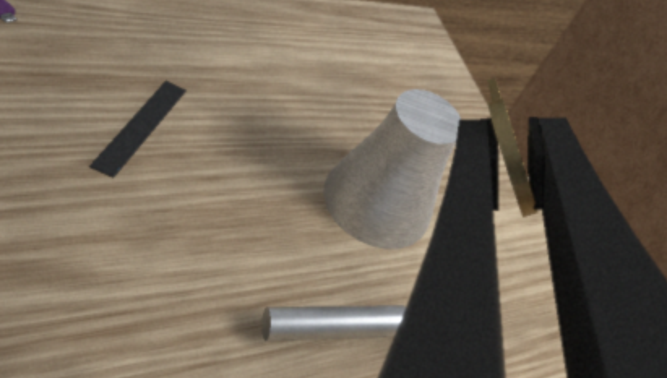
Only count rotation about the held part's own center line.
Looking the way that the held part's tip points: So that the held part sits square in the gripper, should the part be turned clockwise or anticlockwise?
Clockwise
